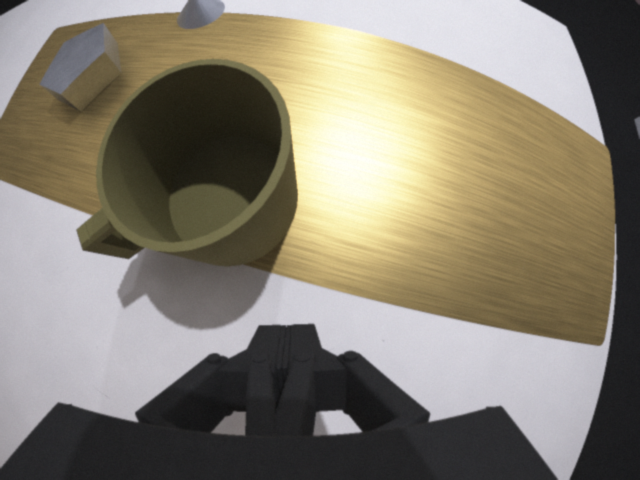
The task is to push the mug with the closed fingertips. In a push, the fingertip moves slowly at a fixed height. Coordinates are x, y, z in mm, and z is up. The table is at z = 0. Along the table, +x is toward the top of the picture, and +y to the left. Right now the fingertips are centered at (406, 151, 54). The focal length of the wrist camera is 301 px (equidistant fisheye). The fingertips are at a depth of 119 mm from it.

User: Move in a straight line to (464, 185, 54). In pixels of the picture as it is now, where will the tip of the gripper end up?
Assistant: (213, 205)

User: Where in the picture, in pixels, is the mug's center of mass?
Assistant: (205, 185)

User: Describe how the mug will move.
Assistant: It slides along with almost no turn.

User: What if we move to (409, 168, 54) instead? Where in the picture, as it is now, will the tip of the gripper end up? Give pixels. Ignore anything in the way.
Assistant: (248, 334)

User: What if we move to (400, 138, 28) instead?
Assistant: (319, 346)

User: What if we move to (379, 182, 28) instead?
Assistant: (234, 381)

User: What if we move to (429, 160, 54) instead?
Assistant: (267, 289)
